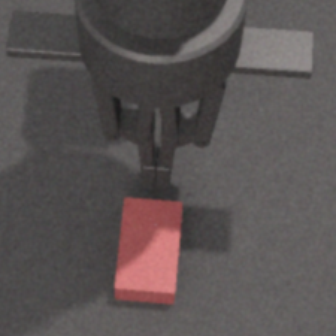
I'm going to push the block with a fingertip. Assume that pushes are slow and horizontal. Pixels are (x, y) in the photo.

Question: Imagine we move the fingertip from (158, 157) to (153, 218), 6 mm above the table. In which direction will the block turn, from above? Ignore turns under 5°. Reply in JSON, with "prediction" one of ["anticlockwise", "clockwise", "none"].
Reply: {"prediction": "none"}
